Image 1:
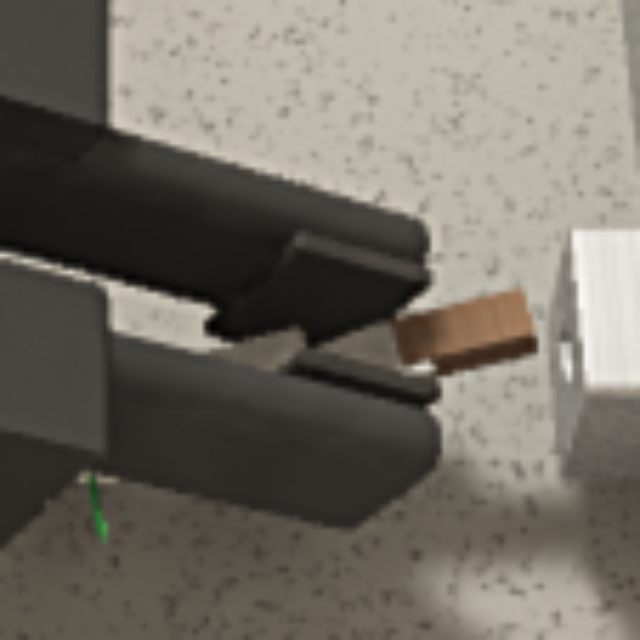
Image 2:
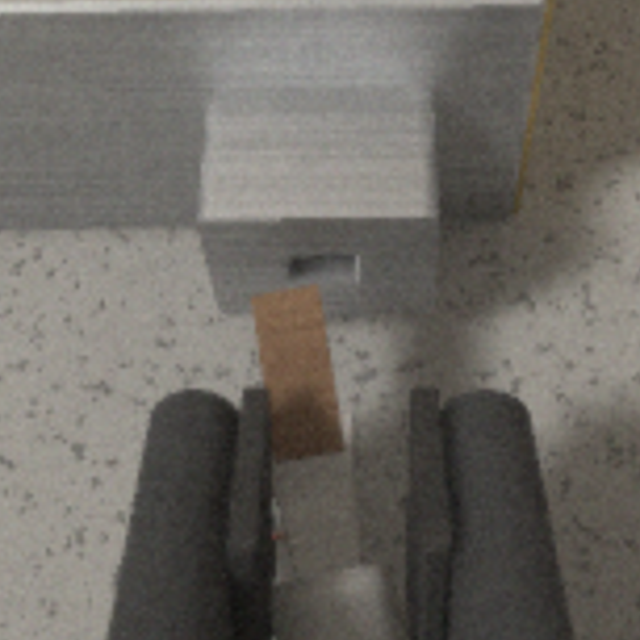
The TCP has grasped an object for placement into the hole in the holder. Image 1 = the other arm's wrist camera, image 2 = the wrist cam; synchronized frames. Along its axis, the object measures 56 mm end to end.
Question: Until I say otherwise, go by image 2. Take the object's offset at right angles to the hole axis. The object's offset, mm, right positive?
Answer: -3.2 mm
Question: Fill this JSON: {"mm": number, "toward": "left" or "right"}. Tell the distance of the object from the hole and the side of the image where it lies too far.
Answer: {"mm": 3.2, "toward": "left"}
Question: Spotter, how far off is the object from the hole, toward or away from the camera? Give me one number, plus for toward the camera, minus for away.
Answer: +2.0 mm
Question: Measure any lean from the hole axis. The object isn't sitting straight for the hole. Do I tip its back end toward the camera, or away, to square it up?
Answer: Toward
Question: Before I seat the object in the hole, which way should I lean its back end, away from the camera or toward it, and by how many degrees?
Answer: Toward the camera, by 10 degrees.
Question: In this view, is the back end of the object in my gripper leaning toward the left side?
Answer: No
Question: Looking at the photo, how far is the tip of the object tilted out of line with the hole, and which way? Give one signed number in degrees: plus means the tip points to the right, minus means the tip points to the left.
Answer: -10°
